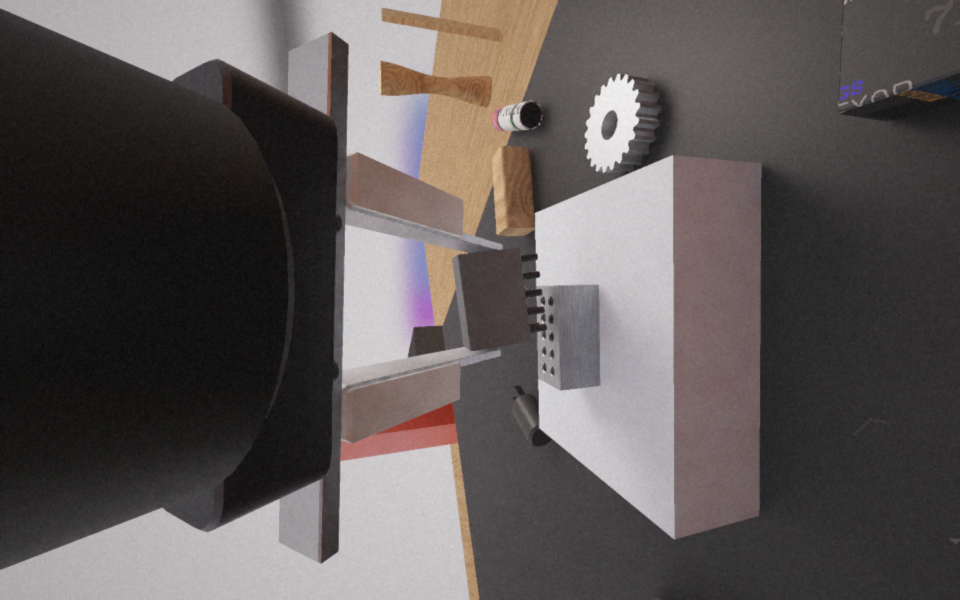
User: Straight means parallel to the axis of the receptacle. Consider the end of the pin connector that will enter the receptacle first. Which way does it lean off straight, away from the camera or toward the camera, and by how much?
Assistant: Toward the camera, 4°
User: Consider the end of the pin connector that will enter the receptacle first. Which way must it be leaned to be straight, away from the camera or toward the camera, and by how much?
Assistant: Away from the camera, 4°
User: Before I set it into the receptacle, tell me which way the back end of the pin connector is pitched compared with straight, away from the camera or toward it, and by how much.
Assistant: Away from the camera by 4°
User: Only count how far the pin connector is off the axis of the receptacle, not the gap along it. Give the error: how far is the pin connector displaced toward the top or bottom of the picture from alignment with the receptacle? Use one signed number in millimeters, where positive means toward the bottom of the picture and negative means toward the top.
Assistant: -20.4 mm
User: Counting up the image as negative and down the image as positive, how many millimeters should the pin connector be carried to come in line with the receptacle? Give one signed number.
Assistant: +20.4 mm
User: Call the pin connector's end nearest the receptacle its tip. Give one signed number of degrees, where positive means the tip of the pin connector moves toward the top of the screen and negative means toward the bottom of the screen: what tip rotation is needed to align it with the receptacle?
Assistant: -5
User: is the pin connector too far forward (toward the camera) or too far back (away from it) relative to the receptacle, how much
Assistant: too far forward, 2.8 mm
